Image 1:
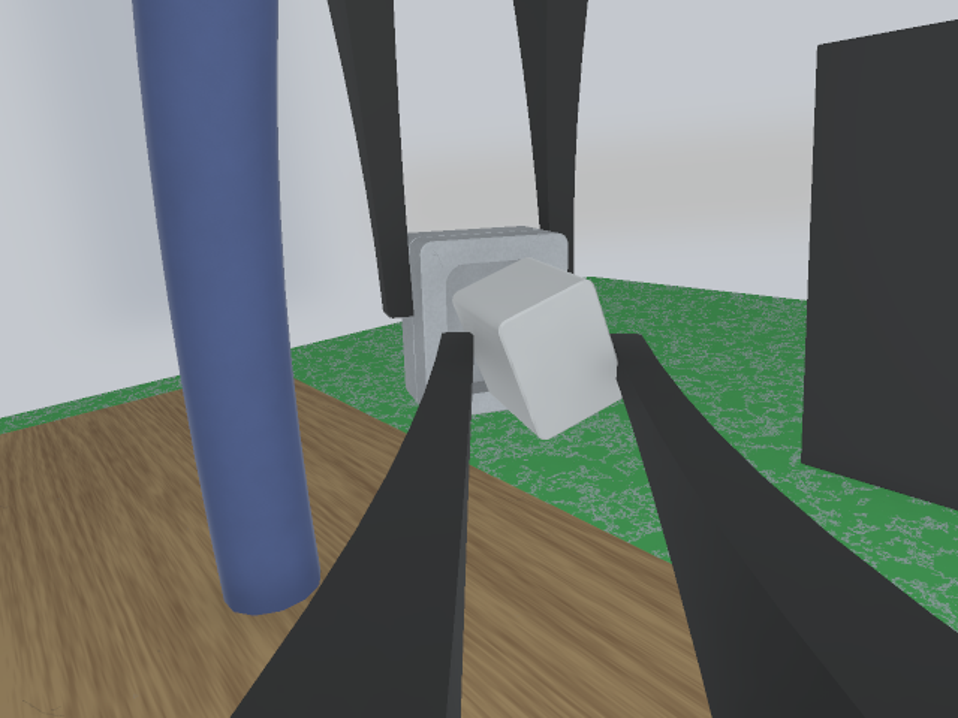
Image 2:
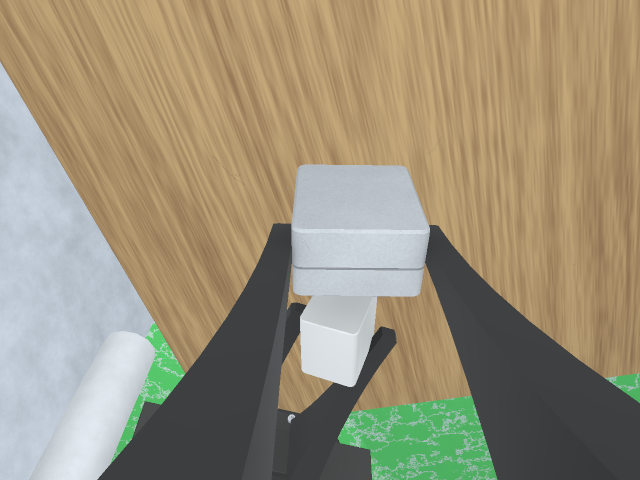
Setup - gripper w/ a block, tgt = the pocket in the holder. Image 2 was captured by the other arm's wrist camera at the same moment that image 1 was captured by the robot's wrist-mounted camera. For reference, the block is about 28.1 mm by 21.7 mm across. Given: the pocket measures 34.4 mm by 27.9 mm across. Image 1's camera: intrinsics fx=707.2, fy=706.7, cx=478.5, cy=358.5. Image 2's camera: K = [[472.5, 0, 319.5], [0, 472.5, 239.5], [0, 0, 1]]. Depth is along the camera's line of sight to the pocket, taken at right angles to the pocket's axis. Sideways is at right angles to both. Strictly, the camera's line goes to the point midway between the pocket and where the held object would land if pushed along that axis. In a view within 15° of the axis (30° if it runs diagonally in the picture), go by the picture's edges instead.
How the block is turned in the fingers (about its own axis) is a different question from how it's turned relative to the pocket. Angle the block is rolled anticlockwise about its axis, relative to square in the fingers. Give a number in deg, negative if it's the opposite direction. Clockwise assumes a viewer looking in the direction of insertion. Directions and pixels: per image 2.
+22
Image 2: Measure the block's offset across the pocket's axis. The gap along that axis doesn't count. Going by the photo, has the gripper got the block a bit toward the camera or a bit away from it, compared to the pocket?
A bit toward the camera, 4.6 mm.
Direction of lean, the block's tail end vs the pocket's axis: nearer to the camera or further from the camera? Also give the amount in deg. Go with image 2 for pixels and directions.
further, 2 deg
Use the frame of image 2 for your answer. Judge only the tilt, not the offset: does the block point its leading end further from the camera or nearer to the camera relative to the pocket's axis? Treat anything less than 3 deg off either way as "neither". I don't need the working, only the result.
neither
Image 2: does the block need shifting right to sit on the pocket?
yes
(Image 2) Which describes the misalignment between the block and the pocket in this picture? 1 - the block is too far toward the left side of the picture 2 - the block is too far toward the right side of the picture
1
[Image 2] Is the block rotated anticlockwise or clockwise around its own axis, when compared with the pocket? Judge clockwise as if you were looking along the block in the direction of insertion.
anticlockwise
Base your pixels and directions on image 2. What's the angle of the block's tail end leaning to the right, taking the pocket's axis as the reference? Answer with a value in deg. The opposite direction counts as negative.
+1
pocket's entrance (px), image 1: (498, 327)
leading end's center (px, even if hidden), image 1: (511, 327)
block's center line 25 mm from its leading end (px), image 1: (560, 358)
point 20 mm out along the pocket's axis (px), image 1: (530, 345)
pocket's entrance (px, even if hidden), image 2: (352, 254)
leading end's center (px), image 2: (340, 301)
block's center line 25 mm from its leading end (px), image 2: (338, 348)
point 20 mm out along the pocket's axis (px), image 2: (350, 298)
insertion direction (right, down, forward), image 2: [0.01, -0.84, -0.54]
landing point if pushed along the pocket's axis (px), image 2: (342, 261)
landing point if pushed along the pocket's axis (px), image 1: (484, 312)
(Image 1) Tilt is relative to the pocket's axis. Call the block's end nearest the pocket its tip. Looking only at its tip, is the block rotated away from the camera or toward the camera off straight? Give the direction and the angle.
Toward the camera, 2°
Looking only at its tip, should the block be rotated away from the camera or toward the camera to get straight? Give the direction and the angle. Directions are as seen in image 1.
Away from the camera, 2°
